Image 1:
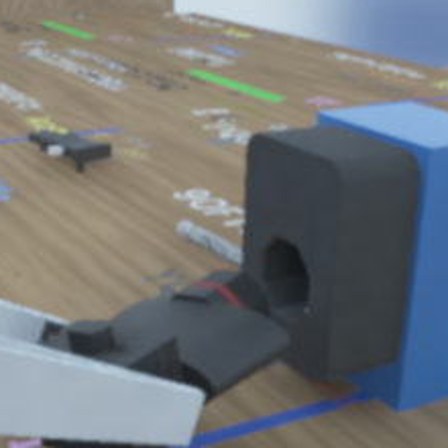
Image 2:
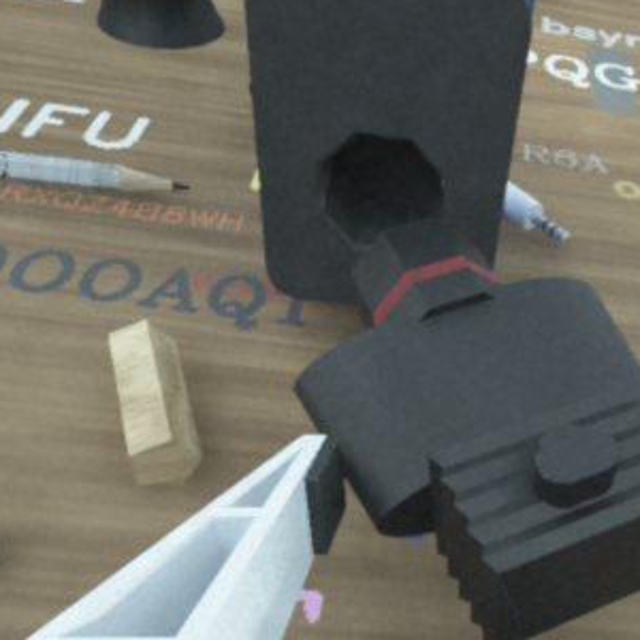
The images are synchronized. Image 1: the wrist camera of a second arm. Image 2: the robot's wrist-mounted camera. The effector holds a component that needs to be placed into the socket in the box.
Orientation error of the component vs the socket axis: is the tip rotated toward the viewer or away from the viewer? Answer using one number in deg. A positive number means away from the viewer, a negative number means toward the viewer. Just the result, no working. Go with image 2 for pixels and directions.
0

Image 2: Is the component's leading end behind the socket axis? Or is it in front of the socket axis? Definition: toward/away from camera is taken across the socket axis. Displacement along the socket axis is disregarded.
Behind

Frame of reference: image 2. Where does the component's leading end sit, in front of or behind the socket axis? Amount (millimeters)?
Behind, 1.4 mm

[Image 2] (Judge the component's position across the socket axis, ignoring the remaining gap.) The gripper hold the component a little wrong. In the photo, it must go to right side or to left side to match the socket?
Left side

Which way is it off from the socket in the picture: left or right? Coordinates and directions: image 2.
Right

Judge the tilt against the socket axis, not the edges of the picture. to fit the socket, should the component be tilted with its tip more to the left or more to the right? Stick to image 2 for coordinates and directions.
right

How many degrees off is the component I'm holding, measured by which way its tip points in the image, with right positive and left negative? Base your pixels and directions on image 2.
-25°
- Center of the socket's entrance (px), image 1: (283, 279)
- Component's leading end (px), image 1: (237, 306)
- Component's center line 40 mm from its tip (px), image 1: (156, 359)
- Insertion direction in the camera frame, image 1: [0.86, -0.19, 0.47]
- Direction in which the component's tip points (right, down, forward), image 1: [0.56, -0.36, 0.75]
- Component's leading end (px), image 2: (411, 273)
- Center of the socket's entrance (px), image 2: (381, 197)
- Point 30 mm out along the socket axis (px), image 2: (367, 285)
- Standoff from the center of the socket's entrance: 21.9 mm
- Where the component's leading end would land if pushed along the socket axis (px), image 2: (418, 211)
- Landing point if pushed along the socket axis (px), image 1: (297, 293)

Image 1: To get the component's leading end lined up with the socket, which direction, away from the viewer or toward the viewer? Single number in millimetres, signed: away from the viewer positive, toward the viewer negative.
6.0

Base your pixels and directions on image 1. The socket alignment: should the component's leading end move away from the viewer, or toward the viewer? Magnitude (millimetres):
Away, 6.0 mm
